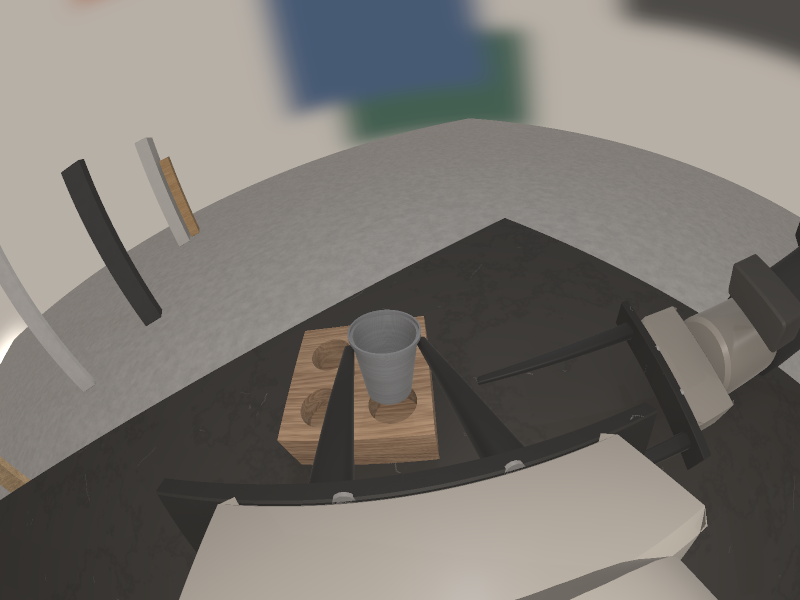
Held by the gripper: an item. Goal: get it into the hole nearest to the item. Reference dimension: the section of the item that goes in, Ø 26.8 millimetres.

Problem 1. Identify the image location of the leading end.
(389, 387)

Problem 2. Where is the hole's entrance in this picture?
(392, 402)

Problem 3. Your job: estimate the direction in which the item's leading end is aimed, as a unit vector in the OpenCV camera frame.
[0.04, 0.85, 0.53]

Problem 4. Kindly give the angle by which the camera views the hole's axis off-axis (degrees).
34°

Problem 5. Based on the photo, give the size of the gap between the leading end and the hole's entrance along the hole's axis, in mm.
6.4 mm

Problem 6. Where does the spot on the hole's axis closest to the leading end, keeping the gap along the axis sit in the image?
(390, 396)

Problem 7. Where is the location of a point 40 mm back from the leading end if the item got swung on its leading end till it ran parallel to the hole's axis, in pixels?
(374, 343)

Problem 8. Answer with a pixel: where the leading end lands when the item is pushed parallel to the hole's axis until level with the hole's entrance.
(391, 393)

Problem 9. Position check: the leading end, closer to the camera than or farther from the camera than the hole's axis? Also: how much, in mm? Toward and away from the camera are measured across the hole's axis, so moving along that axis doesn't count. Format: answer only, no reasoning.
farther, 6.5 mm

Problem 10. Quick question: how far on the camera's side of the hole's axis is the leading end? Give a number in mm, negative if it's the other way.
-6.5

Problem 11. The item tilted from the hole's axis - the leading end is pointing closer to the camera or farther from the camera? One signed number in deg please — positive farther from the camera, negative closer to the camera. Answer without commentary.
-5

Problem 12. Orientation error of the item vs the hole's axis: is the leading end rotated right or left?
left

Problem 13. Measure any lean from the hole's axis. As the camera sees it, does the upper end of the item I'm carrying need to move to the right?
No

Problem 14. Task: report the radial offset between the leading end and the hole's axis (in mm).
6.6 mm
